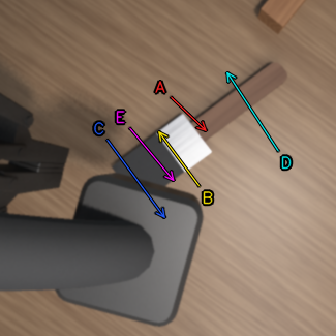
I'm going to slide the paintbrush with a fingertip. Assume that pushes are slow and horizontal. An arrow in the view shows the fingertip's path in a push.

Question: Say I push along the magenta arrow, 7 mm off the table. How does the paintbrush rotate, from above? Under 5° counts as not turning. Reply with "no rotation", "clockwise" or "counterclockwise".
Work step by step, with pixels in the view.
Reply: The push goes from (130, 128) to (173, 180).
In the view, it goes mostly down.
The center of mass is at (193, 135).
The push's line passes left of the center of mass.
Pushing down, left of the center of mass, turns it counterclockwise.
Answer: counterclockwise
